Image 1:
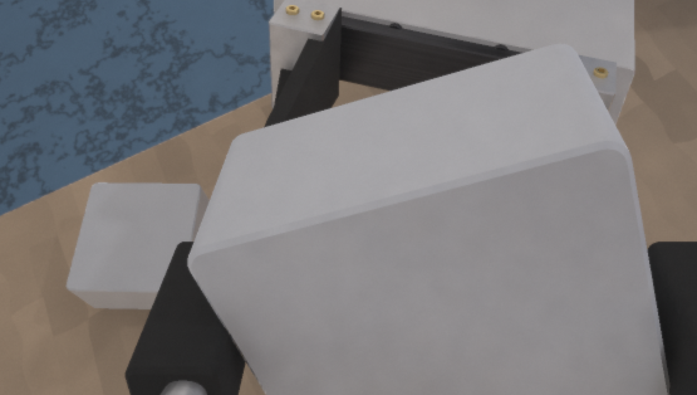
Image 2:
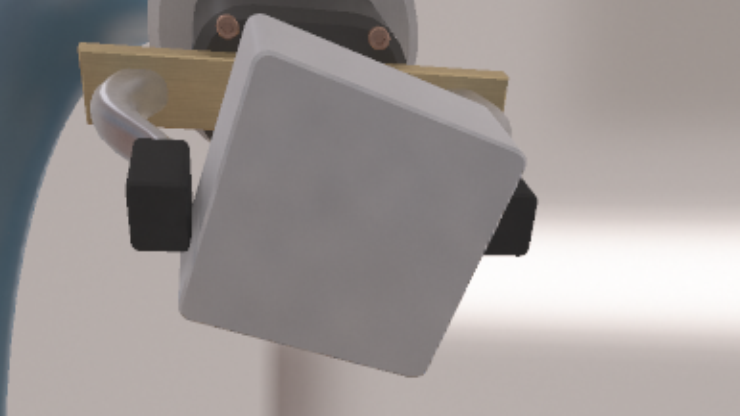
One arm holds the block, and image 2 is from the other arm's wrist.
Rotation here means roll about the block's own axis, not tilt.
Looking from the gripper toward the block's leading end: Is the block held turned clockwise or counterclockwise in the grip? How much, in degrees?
17.7° counterclockwise

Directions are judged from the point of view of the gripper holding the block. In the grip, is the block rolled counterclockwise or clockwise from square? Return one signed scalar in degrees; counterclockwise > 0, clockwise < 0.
17.7
